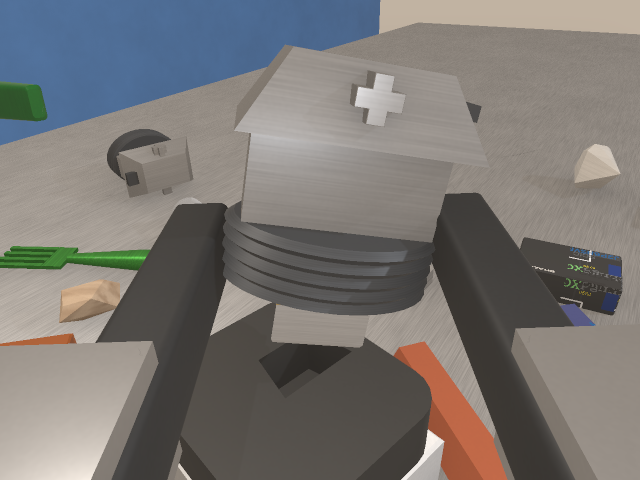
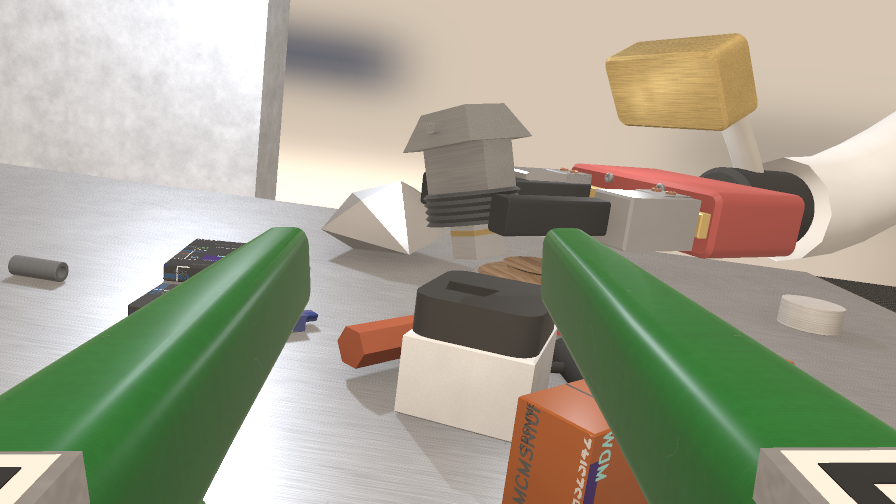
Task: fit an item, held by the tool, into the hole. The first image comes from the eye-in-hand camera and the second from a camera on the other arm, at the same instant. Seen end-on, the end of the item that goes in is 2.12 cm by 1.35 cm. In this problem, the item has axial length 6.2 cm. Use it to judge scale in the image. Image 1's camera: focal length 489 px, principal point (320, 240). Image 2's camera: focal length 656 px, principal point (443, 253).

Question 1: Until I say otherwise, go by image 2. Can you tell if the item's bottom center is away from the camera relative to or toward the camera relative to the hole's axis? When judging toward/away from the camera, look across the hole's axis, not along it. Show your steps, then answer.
Image 2: bottom at (477, 256), hole at (469, 289)
Image 1: bottom at (313, 329), hole at (301, 358)
Let g be the gap along the axis, d the offset away from image 2's camera, and s the offset to the right in image 2
s ≈ 1.2 mm
In image 2 it looks 14.0 mm out along the axis: 0.97 g + 0.24 d = 14.0
In image 1 it looks 3.3 mm across the axis (right is positive): 0.79 d - 0.61 s = 3.3
Solving: g = 13.2 mm, d = 5.1 mm
=> away

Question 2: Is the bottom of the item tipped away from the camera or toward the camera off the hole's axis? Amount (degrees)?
4° toward

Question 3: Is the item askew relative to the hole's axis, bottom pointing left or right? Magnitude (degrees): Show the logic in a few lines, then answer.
Bottom at (477, 256)
50 mm back along its center line: (464, 137)
If it were straight, that would be at (493, 137)
The difference has a component of 29.1 px left
At about 2.43 px/mm, that's 29.1 / 2.43 = 12.0 mm
Its top leans asin(12.0 / 50) = 14° that way, so its bottom points right
=> 14° right

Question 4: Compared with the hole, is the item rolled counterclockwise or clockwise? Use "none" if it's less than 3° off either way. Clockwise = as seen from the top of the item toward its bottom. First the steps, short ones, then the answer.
Across its bottom, its midline runs from (465, 259) to (488, 254)
Matched to the hole, that would run from (473, 259) to (481, 254)
So it's rolled about 35° clockwise
=> clockwise

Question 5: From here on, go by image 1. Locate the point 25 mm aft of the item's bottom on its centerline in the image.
(331, 232)

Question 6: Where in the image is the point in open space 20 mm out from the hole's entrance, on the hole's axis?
(297, 296)

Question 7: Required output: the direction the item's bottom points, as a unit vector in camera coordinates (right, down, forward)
[-0.17, 0.92, 0.36]

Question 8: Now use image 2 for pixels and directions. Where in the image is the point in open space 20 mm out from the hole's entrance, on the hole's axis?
(476, 242)

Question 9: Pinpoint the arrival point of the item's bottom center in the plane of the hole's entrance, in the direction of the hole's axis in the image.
(473, 286)

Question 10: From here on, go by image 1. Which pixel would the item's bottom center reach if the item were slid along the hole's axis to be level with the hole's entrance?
(314, 369)

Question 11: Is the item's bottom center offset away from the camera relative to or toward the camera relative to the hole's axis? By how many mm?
4.0 mm toward

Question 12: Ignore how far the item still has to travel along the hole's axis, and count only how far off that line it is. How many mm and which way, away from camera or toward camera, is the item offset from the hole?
4.0 mm toward the camera.
